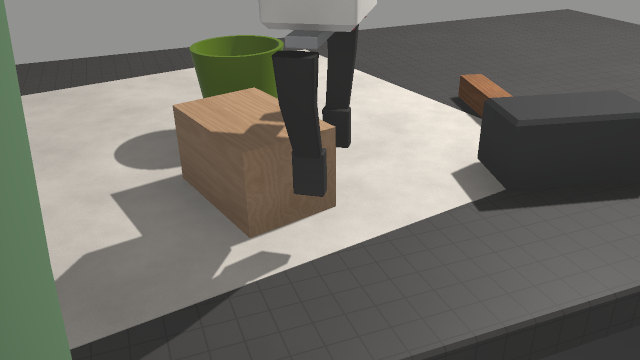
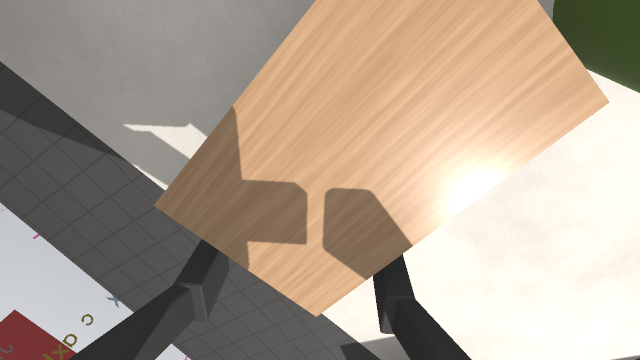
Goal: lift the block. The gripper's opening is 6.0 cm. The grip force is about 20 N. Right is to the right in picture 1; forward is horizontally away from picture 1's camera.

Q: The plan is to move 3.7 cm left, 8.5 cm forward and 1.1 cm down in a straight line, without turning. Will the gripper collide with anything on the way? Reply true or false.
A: true
